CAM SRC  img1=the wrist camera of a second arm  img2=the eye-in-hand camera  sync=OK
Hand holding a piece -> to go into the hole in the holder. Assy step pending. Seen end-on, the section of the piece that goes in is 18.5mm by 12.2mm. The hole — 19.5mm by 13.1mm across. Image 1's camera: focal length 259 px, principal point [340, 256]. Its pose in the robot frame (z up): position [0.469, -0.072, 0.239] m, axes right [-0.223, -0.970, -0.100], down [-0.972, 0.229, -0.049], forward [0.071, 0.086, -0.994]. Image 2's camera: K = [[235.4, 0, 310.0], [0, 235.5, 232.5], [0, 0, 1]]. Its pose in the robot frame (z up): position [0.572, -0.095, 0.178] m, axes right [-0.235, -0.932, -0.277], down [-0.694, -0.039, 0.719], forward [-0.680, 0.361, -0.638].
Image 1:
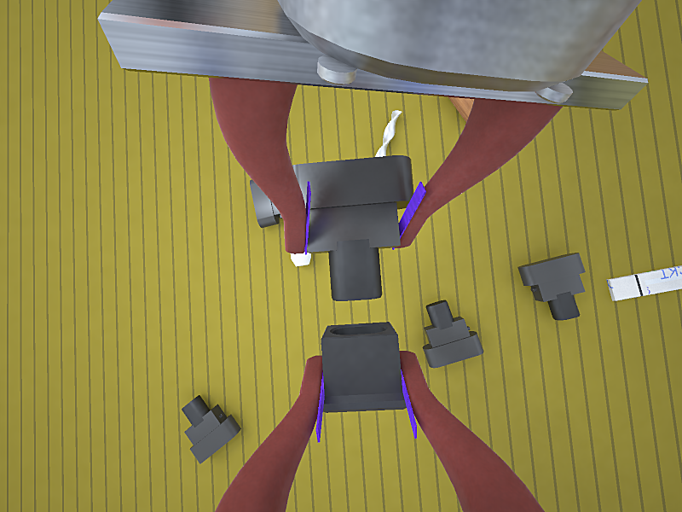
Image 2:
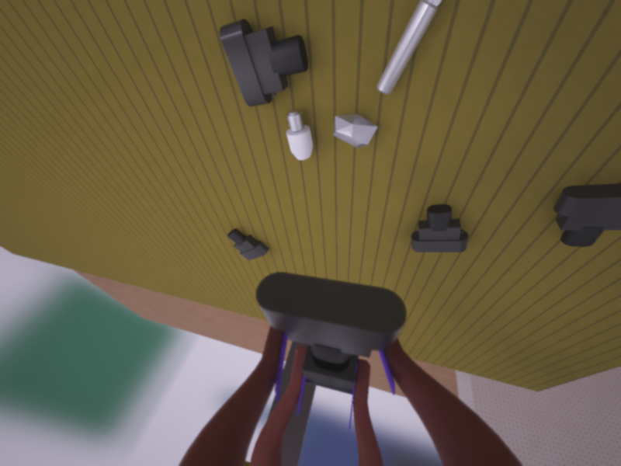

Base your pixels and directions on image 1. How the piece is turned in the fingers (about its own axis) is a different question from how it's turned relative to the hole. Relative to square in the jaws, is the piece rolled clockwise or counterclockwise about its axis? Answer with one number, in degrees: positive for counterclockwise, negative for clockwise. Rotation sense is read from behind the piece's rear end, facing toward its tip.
-15

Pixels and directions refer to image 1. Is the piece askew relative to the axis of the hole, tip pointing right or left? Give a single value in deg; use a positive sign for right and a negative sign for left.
0

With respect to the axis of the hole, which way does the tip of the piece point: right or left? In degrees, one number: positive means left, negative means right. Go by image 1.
0
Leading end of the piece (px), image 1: [356, 298]
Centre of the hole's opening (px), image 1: [358, 329]
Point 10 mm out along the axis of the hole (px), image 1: [356, 301]
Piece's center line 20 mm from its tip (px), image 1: [352, 243]
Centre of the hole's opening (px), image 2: [331, 354]
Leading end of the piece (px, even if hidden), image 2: [330, 347]
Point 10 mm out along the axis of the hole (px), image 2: [330, 348]
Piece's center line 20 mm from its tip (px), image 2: [329, 332]
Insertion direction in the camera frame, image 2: [0.09, 0.67, 0.73]
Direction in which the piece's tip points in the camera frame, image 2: [0.09, 0.67, 0.74]
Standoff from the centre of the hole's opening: 11.1 mm
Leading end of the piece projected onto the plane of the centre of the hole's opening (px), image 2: [331, 354]
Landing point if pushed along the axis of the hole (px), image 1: [359, 329]
